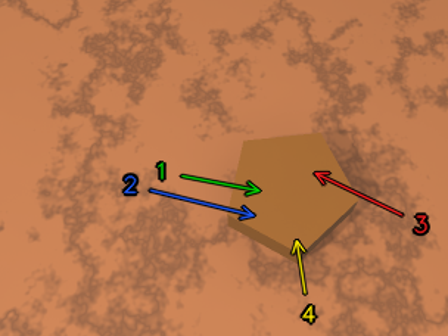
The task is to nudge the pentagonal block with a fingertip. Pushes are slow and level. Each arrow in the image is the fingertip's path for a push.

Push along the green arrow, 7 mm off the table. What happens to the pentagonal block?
It slides along with almost no turn.
